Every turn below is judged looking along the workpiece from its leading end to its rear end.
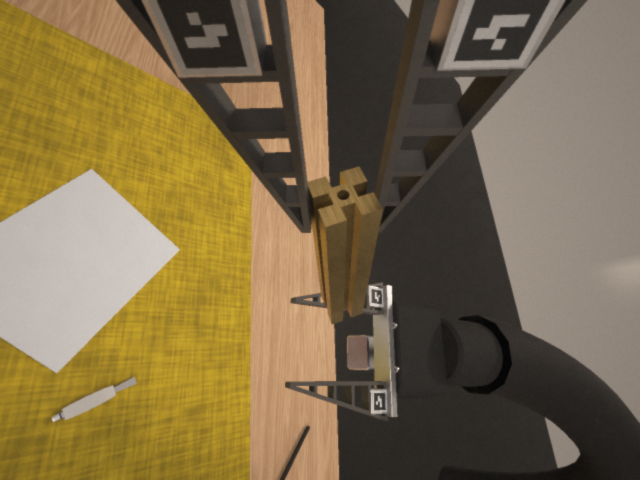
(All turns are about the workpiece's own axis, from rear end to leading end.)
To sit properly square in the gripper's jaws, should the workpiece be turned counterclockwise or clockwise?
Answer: Counterclockwise
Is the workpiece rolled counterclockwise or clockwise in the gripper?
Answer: Clockwise
